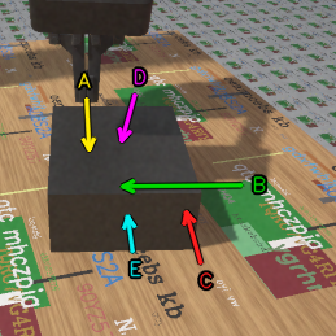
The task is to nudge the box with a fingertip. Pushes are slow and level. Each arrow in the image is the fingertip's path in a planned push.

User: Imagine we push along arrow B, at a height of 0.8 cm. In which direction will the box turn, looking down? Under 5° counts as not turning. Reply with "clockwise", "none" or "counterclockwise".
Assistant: none
